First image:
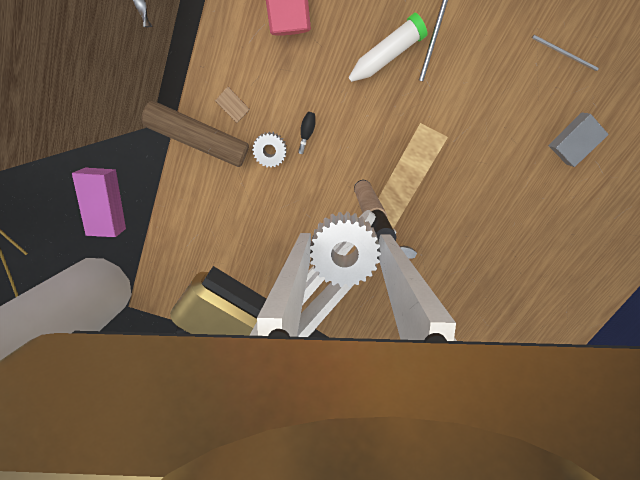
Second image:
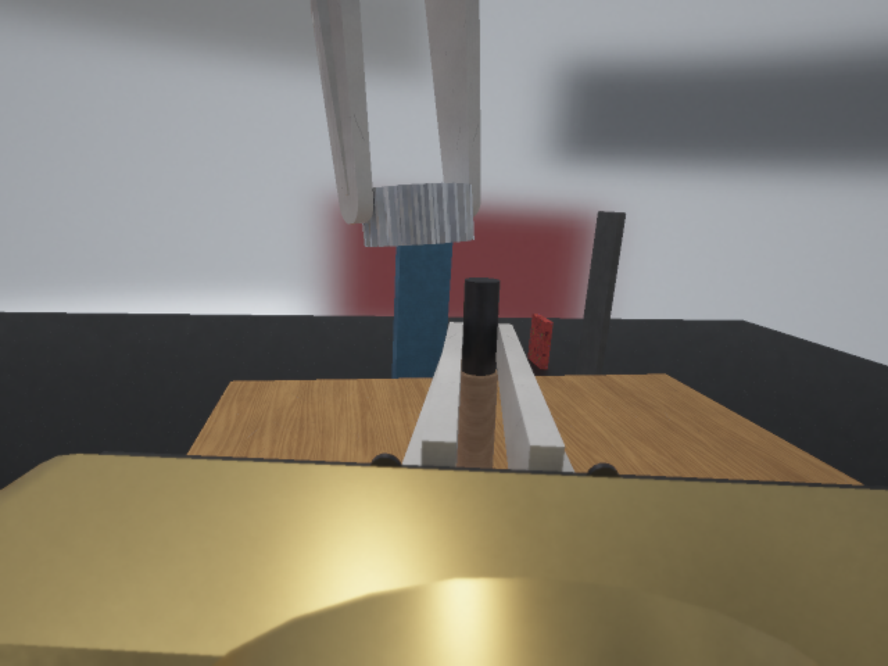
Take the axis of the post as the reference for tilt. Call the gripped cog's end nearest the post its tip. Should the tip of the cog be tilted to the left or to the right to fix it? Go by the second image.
The tip should be tilted to the left.
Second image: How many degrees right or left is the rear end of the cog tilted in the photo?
5° left.
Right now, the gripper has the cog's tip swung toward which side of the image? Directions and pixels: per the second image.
Right
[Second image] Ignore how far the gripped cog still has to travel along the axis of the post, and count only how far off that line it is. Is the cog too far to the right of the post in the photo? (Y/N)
N
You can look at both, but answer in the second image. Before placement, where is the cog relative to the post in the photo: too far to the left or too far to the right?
It's too far to the left.
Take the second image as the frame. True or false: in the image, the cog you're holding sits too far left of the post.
True
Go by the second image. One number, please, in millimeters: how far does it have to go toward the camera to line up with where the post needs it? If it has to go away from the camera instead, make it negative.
-12.0 mm
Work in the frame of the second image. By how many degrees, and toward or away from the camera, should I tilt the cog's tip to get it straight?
2 degrees, away from the camera.
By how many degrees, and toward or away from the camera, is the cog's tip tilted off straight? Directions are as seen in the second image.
2 degrees, toward the camera.
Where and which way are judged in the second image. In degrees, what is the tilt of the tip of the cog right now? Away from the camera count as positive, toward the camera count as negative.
-2°
